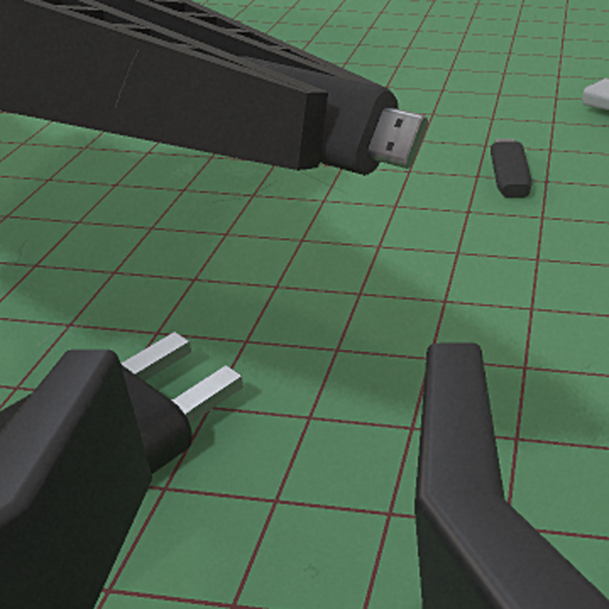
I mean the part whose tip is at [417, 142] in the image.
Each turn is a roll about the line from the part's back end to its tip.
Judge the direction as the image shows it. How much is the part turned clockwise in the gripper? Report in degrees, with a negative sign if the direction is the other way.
26

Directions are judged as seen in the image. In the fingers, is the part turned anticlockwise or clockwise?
clockwise

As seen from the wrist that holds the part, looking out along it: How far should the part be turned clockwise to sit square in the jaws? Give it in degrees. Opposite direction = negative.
26

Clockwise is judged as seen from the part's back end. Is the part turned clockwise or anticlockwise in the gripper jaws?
anticlockwise
